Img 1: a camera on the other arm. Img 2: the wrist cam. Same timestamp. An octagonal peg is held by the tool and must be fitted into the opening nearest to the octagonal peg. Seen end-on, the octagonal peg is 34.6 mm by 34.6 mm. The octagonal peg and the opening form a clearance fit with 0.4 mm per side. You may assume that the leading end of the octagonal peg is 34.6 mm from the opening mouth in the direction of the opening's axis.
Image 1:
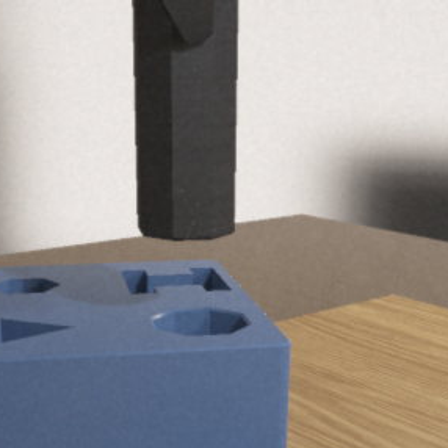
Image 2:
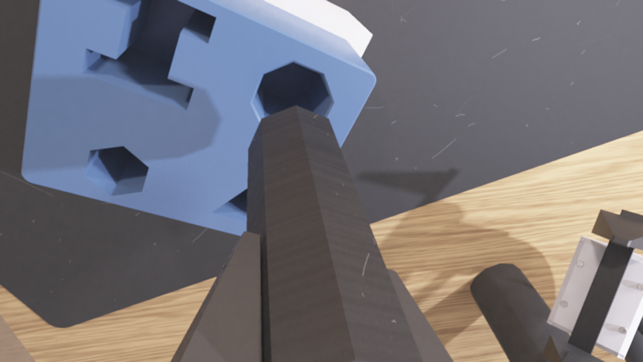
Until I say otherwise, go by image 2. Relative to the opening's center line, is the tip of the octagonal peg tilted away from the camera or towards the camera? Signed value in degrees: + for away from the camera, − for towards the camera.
0

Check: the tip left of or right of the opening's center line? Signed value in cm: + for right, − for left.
-0.32

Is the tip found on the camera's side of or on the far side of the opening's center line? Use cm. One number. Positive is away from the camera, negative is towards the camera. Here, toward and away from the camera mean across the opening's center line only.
0.47

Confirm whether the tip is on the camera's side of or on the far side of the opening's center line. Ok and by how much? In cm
0.47 cm to the far side
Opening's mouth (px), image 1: [200, 320]
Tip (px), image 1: [185, 232]
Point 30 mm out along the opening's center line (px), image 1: [200, 243]
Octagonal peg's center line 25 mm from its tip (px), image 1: [185, 163]
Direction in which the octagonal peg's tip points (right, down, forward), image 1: [-0.01, 0.94, 0.35]
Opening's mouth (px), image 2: [292, 102]
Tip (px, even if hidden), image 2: [294, 147]
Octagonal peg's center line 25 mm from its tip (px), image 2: [300, 180]
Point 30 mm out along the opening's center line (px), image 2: [298, 130]
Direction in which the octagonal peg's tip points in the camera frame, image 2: [-0.14, -0.55, 0.83]
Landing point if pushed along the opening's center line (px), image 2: [288, 113]
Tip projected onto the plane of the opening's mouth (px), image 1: [185, 321]
